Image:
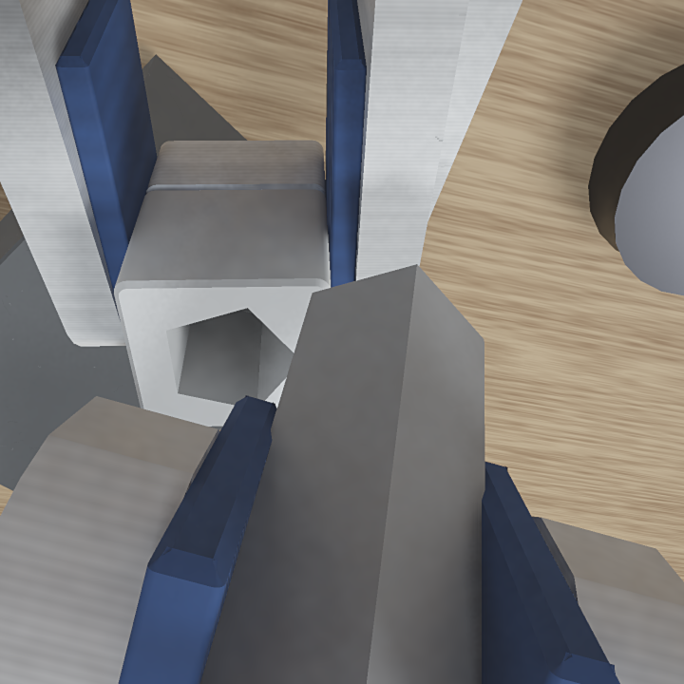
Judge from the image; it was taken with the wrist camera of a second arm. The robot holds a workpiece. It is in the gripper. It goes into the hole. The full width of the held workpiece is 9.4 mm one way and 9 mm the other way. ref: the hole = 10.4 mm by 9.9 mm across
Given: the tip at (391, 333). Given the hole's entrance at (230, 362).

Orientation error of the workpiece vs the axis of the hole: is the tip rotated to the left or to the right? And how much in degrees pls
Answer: right, 11°
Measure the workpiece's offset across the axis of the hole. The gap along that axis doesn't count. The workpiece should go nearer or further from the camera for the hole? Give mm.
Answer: Further, 13 mm.
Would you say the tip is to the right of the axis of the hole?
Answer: yes
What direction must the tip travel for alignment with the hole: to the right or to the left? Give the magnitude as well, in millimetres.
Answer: left, 10 mm
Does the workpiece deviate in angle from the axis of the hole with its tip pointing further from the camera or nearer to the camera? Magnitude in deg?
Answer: 0°
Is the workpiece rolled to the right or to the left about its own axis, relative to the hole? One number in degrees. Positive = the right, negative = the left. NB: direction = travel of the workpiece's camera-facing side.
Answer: -6
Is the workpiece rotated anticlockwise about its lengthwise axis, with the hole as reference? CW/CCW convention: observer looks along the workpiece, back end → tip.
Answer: yes
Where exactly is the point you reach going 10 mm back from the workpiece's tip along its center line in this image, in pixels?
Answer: (370, 473)
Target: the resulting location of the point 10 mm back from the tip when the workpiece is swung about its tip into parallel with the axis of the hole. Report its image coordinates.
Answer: (412, 477)
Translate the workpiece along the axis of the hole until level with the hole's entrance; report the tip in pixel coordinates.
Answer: (375, 221)
